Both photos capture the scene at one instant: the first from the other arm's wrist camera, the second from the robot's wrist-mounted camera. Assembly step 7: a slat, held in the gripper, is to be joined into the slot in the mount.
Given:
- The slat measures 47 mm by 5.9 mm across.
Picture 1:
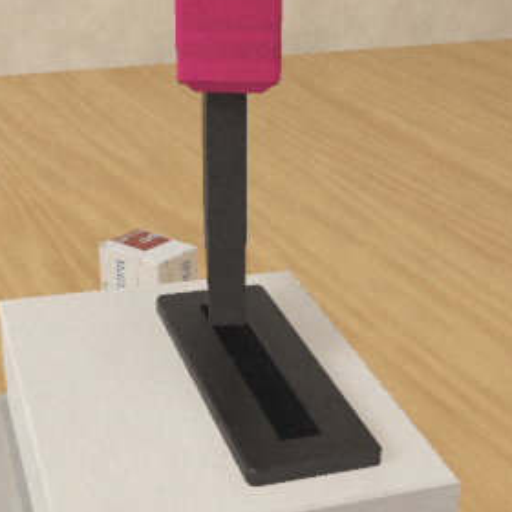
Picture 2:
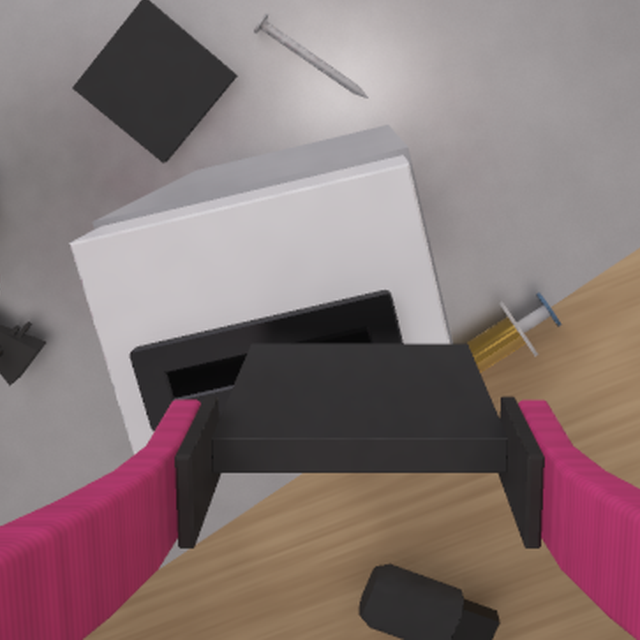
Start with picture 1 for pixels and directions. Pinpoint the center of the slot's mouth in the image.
(256, 363)

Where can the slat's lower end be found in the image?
(222, 267)

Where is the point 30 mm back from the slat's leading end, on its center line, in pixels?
(221, 100)

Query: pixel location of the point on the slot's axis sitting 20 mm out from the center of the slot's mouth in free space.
(257, 252)

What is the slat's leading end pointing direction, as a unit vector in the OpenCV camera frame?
[-0.06, 0.88, 0.47]

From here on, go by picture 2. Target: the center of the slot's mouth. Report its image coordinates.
(269, 364)

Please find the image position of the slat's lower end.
(359, 356)

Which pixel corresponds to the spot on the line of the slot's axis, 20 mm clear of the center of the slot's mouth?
(258, 398)

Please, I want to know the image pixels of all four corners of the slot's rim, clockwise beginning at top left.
(166, 374), (366, 328), (373, 354), (173, 399)

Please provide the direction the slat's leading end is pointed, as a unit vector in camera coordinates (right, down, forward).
[0.00, -0.16, 0.99]

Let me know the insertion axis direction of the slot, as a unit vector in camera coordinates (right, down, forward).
[0.00, -0.16, 0.99]

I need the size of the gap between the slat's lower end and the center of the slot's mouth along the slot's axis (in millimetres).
8.4 mm

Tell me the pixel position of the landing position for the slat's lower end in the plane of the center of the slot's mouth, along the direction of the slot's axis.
(359, 343)

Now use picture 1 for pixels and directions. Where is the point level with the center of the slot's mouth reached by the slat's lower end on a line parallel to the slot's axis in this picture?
(222, 309)

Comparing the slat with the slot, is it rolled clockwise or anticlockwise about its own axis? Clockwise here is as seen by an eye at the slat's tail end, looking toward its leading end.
Clockwise

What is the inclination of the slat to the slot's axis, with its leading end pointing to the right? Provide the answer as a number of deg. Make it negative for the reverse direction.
0.0

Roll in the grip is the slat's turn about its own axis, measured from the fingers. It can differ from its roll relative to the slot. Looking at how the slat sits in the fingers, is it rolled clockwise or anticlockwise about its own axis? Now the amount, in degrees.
0.0 deg

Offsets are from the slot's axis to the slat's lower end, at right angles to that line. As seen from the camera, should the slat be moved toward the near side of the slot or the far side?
near

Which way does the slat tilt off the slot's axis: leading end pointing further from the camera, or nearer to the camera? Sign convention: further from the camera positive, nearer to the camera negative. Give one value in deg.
0.2
